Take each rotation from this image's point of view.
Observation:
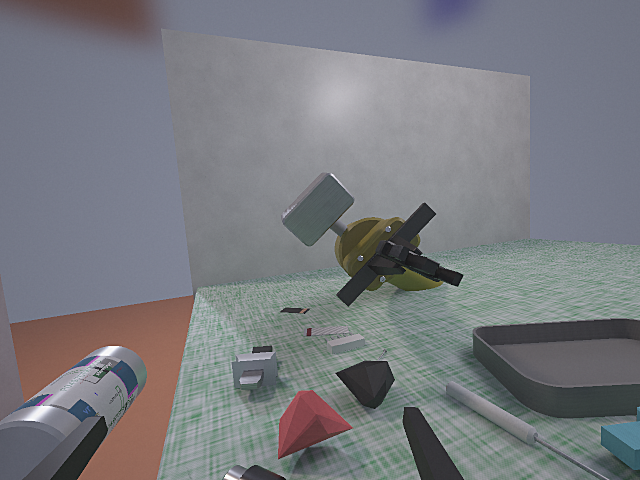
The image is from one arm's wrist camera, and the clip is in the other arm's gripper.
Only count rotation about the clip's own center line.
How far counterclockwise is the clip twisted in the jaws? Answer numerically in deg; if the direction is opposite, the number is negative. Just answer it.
17.8
